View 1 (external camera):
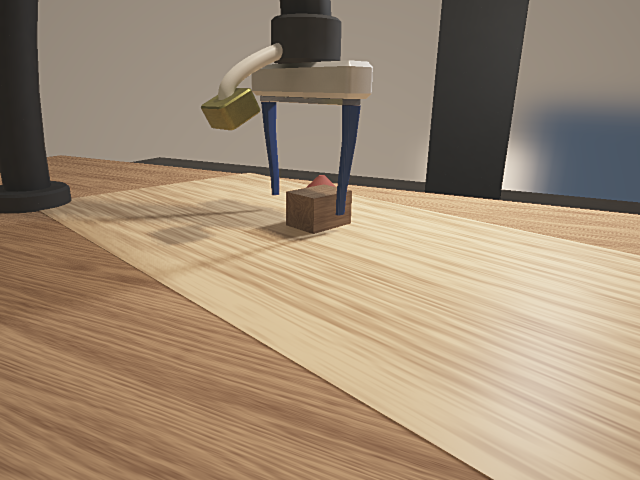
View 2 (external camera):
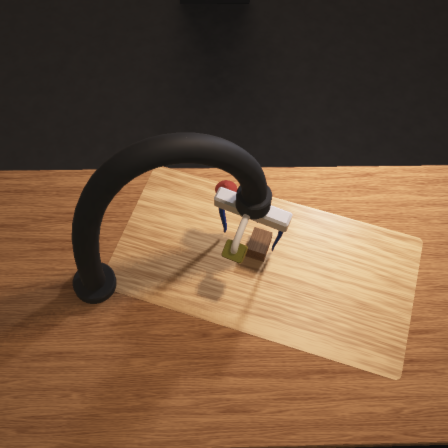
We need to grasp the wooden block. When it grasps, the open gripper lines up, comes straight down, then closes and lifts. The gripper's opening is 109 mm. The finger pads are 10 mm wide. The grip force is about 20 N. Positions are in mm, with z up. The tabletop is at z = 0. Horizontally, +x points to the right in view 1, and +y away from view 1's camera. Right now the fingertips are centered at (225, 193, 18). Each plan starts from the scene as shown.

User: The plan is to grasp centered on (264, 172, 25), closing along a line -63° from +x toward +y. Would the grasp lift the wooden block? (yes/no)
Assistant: yes

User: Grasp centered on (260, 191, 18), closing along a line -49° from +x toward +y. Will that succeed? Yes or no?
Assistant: Yes

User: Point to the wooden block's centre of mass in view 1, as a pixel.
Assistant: (319, 207)

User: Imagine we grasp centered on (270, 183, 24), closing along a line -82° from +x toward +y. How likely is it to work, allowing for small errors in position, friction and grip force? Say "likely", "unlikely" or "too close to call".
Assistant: unlikely

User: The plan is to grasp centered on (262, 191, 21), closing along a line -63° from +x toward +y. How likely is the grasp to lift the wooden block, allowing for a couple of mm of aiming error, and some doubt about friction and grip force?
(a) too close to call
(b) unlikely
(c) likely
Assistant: b

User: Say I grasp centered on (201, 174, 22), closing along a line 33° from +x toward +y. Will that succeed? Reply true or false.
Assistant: false

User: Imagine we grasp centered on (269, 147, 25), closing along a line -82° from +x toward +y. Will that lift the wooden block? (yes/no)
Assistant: no

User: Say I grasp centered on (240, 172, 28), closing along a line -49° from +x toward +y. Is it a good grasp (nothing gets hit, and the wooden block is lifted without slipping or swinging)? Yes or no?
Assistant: Yes

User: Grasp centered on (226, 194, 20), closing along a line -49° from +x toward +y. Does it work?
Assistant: Yes

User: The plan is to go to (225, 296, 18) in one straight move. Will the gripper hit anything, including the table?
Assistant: Yes.

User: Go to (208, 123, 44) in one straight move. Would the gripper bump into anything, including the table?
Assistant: No.

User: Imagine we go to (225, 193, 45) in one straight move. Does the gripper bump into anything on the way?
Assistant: No

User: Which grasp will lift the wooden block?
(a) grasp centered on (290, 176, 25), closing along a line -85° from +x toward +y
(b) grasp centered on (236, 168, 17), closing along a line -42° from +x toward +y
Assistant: (b)

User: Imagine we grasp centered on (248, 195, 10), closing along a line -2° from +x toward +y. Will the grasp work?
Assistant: No.
